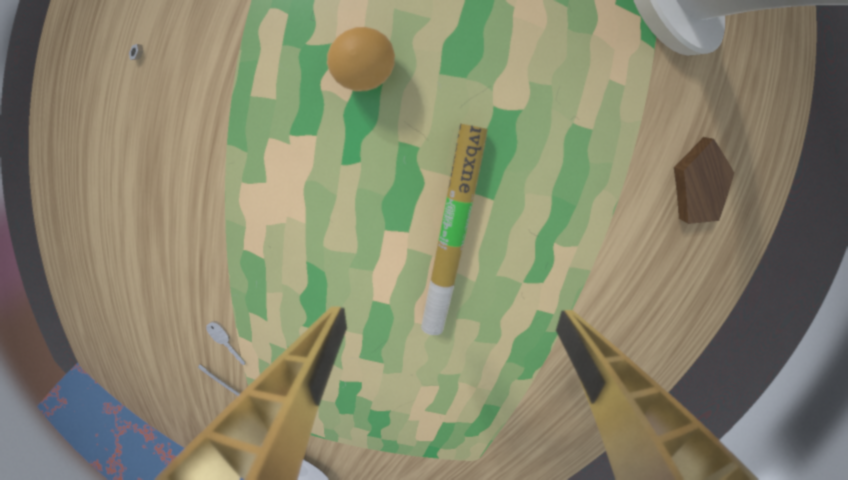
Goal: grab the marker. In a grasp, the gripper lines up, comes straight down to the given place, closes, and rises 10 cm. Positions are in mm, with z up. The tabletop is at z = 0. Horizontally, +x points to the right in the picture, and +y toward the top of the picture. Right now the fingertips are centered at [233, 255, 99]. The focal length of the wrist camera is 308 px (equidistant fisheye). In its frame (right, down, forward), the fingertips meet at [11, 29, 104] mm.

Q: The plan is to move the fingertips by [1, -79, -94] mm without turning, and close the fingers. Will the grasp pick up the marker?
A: No

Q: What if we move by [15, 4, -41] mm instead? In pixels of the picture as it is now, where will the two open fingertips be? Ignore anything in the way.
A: [397, 259] and [557, 262]

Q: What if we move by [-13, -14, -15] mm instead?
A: [329, 321] and [511, 327]

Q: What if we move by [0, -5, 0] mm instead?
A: [347, 328] and [555, 330]

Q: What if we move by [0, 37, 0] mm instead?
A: [333, 219] and [578, 226]
